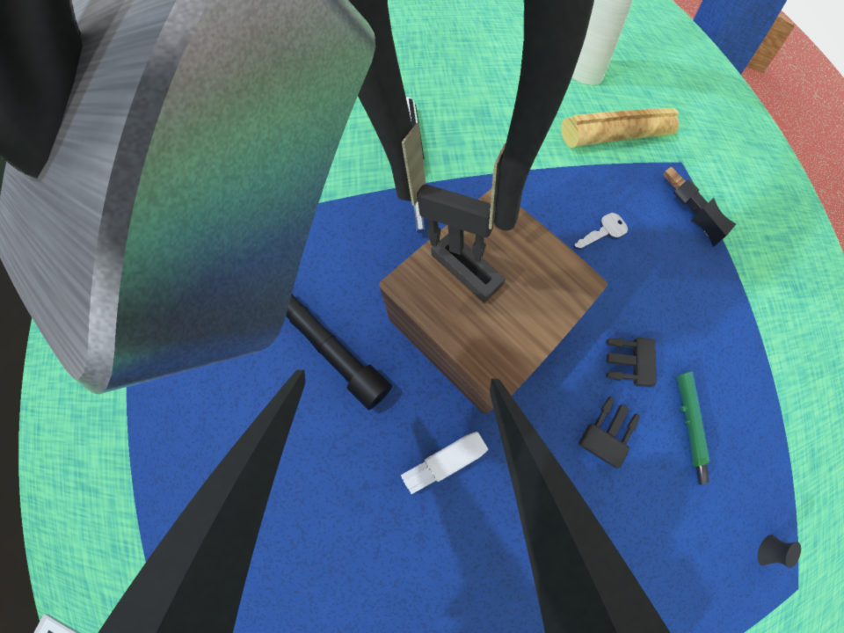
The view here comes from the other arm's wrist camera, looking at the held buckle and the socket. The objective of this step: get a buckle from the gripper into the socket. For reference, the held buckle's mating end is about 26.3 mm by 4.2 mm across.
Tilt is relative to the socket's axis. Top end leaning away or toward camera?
away
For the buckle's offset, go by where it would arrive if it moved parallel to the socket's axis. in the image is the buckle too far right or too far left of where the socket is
too far left
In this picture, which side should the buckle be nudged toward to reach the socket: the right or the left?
It should be nudged toward the right.
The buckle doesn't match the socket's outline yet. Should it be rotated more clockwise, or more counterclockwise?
It should be rotated more clockwise.
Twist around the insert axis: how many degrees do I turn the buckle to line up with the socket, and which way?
20°, clockwise
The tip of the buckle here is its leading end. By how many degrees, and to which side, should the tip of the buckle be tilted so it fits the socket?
5° to the left
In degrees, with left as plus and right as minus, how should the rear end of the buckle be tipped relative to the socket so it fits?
-5°
